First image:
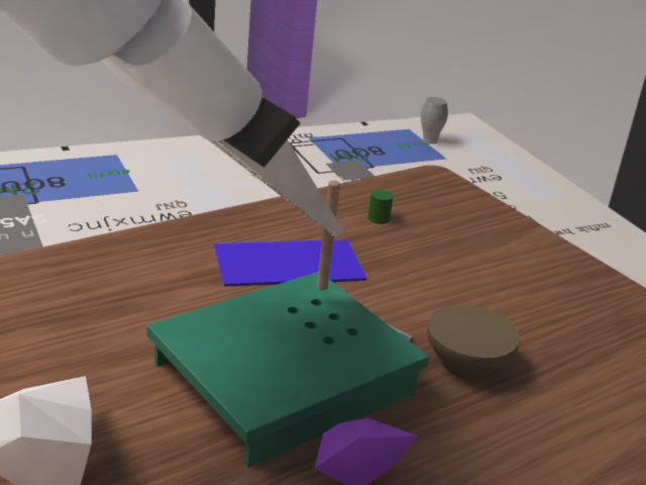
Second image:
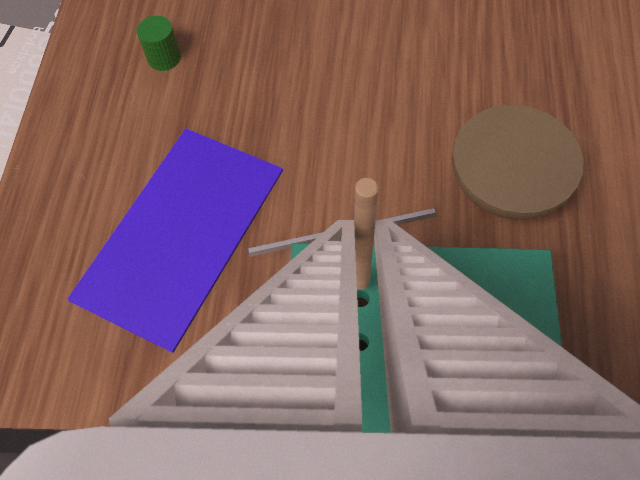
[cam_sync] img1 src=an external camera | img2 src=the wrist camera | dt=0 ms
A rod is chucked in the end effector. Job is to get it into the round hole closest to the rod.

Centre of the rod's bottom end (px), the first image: [322, 288]
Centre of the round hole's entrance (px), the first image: [316, 302]
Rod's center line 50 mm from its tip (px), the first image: [331, 206]
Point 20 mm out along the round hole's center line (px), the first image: [320, 270]
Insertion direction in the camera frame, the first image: [-0.10, 0.86, 0.49]
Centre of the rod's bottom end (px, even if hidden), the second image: [361, 281]
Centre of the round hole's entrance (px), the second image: [360, 298]
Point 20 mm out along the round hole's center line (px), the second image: [361, 276]
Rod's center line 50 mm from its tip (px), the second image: [365, 211]
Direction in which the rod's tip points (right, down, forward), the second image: [0.03, 0.44, 0.90]
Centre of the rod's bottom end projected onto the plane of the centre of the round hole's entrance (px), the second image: [360, 291]
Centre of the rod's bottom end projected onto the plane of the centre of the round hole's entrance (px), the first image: [320, 300]
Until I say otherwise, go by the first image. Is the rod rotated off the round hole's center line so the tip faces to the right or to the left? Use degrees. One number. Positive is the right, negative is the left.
0
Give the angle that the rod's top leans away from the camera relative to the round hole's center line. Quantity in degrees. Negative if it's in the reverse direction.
0
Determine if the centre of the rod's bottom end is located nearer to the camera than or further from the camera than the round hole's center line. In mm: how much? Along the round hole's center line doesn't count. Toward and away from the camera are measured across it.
Further, 1.9 mm
